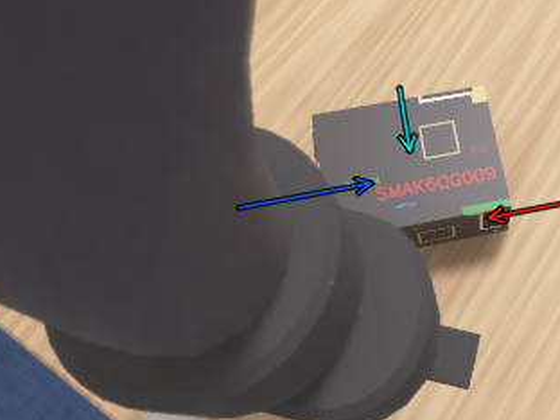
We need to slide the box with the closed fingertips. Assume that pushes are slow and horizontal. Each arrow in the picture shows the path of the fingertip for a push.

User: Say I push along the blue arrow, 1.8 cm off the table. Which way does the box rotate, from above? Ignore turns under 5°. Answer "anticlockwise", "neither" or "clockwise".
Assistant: neither
